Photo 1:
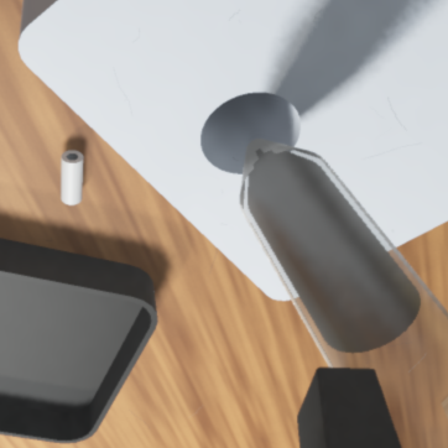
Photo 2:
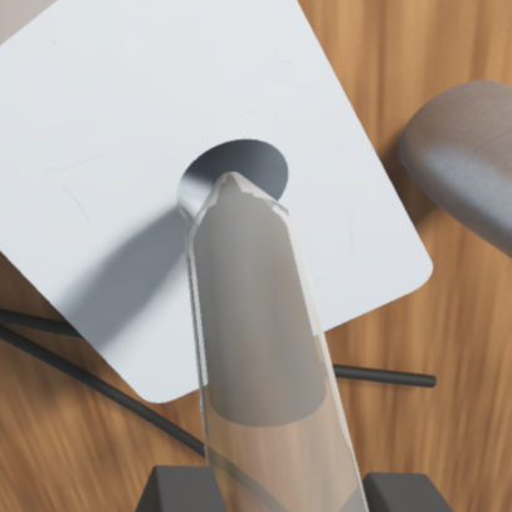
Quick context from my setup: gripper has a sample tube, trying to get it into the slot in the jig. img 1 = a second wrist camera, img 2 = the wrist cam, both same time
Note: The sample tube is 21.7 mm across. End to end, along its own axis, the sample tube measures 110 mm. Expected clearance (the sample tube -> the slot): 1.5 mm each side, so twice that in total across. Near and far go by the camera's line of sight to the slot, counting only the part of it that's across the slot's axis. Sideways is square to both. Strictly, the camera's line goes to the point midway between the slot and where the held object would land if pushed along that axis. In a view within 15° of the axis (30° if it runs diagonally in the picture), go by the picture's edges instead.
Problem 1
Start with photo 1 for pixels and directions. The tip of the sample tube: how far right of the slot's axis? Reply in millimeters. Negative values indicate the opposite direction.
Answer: 1
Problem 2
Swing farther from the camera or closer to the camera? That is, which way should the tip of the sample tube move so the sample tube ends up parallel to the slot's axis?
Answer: closer
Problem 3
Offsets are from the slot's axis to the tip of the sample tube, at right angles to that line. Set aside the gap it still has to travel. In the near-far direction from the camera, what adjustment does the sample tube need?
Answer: Move it nearer the camera.
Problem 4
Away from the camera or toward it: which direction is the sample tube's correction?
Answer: Toward the camera.
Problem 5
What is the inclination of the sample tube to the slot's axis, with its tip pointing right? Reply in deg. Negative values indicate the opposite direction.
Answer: -9.2
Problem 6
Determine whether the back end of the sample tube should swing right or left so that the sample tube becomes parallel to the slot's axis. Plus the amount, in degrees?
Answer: 9.2° left
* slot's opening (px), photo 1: (250, 135)
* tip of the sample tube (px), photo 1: (256, 148)
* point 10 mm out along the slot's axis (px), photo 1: (258, 159)
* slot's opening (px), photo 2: (231, 186)
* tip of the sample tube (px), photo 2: (229, 181)
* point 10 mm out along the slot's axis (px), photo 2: (243, 210)
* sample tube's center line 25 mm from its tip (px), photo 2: (242, 255)
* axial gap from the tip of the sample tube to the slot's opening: 2 mm
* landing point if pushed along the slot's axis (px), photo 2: (227, 177)
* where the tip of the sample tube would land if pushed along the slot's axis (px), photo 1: (255, 143)
